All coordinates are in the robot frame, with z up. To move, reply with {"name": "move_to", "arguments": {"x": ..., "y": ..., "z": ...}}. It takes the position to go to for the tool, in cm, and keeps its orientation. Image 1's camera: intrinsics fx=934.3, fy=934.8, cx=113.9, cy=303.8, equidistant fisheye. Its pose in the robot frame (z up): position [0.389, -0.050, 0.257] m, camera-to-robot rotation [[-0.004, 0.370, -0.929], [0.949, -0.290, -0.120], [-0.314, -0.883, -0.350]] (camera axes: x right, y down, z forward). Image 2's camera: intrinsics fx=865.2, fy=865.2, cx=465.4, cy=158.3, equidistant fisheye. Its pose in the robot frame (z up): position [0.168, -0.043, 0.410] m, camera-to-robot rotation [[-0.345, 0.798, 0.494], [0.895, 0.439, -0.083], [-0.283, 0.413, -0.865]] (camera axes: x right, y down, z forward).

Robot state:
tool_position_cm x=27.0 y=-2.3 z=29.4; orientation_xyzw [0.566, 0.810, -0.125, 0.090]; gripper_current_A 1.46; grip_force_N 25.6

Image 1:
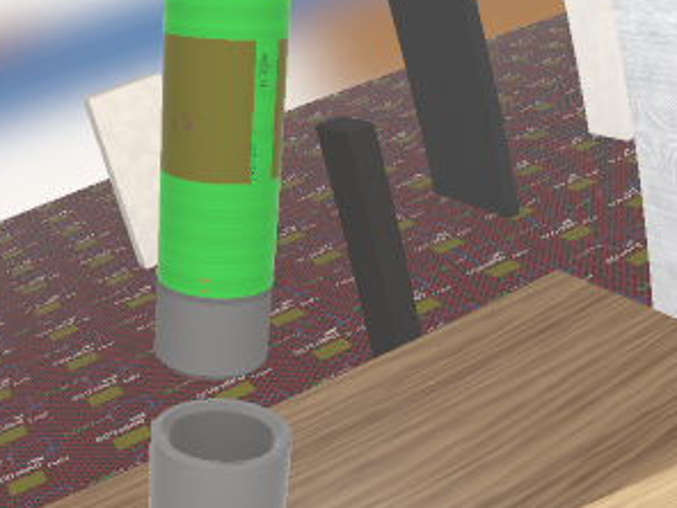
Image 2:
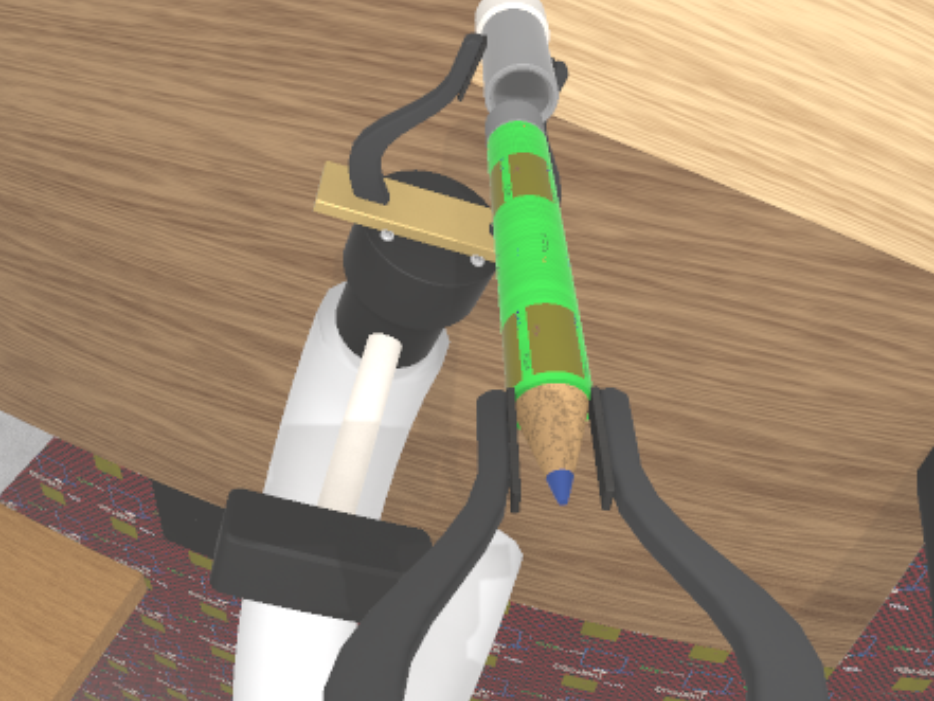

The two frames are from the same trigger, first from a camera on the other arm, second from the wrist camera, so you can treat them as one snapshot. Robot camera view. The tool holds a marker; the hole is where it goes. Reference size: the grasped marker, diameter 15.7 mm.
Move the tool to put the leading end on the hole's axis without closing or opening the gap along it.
{"name": "move_to", "arguments": {"x": 26.8, "y": -2.1, "z": 29.3}}

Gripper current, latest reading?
1.46 A

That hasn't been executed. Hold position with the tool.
{"name": "move_to", "arguments": {"x": 27.0, "y": -2.3, "z": 29.4}}
